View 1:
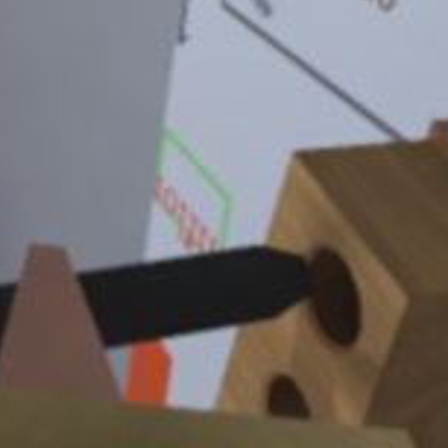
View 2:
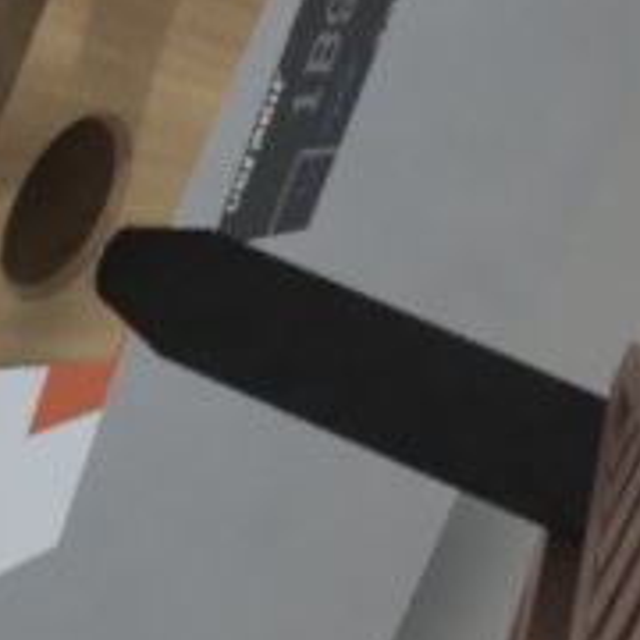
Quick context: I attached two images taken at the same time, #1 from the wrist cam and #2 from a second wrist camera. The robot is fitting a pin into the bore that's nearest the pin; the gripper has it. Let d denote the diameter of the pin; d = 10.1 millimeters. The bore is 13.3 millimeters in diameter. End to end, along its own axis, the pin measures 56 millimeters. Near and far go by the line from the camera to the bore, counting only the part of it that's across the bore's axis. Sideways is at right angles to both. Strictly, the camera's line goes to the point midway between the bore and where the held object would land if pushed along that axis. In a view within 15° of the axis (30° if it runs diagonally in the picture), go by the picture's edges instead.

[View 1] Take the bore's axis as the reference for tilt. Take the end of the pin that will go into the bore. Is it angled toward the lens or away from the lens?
Toward the lens
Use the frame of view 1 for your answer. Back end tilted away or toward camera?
away
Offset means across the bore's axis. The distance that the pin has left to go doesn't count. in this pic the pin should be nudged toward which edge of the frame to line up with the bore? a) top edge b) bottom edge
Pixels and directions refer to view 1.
b
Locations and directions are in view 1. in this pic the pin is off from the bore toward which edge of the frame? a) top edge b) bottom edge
a
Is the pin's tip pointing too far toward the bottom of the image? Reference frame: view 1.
No
